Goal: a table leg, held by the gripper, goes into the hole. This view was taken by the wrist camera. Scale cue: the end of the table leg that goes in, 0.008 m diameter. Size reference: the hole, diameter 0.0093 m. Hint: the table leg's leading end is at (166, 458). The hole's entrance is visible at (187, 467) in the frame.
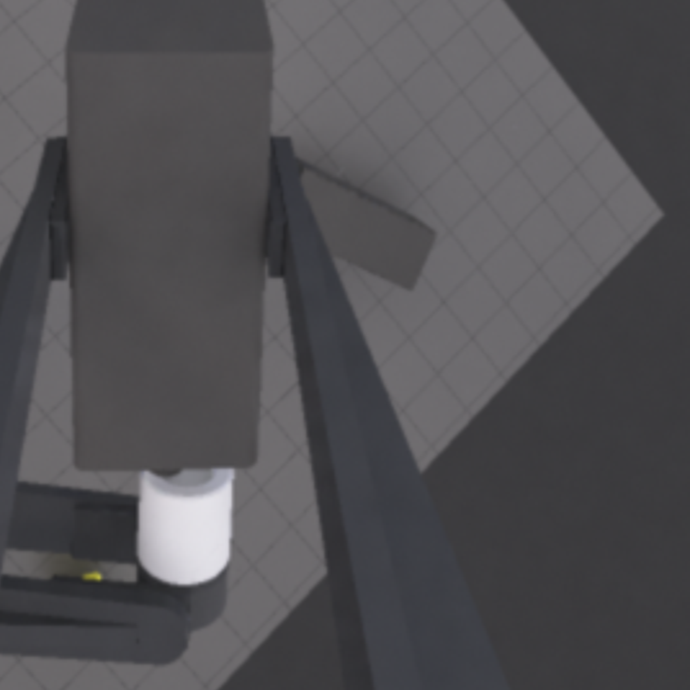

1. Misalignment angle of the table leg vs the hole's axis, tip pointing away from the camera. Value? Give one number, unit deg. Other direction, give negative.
16.4
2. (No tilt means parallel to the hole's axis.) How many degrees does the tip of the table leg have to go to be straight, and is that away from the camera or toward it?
16.4°, toward the camera
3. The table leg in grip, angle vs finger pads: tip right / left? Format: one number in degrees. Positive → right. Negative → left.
0.0
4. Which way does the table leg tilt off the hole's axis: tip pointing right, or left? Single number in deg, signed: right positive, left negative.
1.3
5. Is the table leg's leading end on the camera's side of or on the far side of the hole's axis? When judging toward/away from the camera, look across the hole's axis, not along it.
camera's side
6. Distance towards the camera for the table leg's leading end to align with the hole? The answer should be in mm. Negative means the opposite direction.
-8.5
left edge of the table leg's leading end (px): (143, 457)
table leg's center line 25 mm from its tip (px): (167, 335)
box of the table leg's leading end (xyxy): [143, 438, 189, 478]
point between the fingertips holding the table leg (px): (169, 151)
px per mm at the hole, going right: 5.7
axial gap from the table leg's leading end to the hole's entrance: 6.9 mm
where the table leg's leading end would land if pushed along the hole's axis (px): (164, 499)
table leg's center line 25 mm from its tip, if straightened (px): (172, 307)
